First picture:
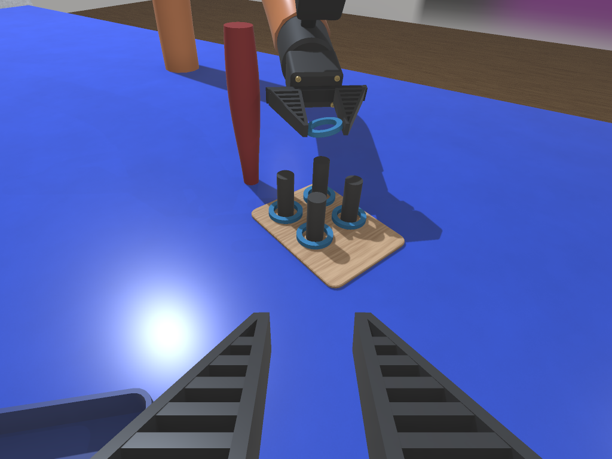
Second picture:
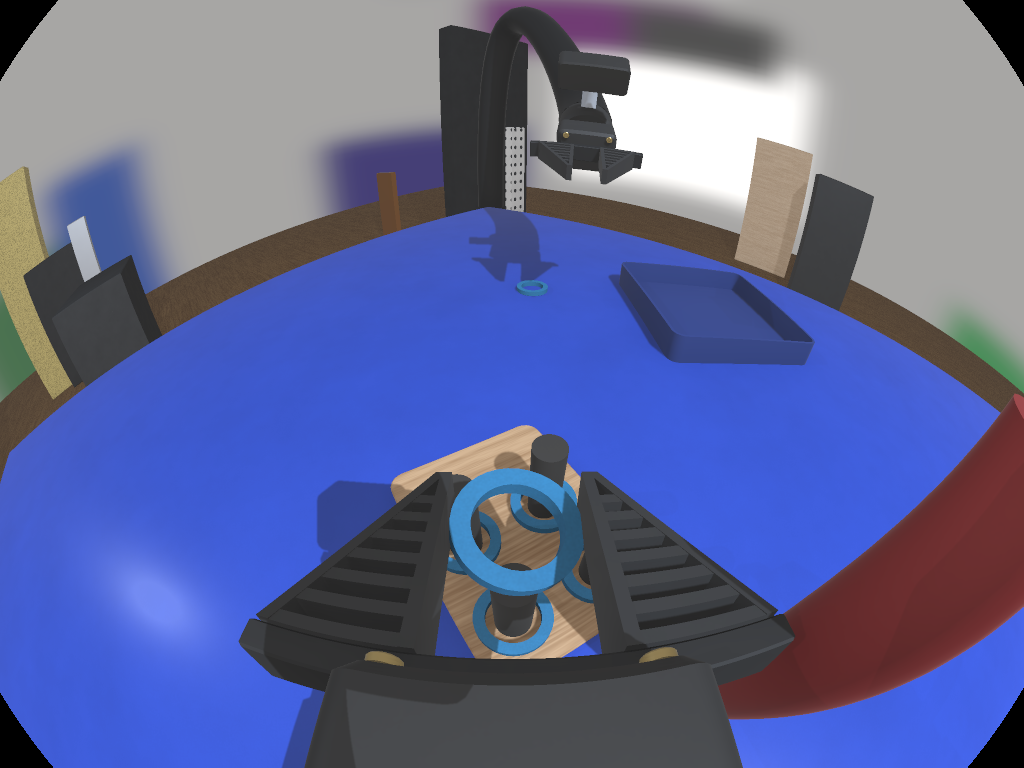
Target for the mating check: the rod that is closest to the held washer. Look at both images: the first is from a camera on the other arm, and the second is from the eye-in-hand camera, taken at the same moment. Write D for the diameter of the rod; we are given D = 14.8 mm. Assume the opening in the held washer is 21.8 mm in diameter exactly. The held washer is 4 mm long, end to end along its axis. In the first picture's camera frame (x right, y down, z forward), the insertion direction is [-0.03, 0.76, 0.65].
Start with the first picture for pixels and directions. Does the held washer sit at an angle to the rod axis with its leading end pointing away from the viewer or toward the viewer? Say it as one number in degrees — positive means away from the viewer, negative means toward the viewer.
-2
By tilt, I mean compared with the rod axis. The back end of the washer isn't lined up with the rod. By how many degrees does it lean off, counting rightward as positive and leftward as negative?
-12°
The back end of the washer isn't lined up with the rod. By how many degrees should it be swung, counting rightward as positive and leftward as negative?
+12°
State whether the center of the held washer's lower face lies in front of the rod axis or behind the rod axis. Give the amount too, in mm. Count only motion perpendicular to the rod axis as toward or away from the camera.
In front, 1.8 mm
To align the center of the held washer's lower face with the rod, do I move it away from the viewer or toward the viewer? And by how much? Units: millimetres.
Away, 1.8 mm
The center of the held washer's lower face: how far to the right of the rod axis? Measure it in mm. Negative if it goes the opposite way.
0.5
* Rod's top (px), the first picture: (321, 160)
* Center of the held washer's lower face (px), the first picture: (324, 129)
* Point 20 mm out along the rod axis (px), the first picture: (323, 139)
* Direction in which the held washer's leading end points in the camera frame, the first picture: [0.17, 0.78, 0.61]
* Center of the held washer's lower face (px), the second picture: (515, 533)
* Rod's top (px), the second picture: (514, 584)
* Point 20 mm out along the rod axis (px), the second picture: (514, 557)
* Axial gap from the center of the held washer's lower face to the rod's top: 29.8 mm
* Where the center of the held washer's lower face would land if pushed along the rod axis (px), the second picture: (514, 579)
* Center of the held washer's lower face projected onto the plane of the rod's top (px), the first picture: (322, 161)
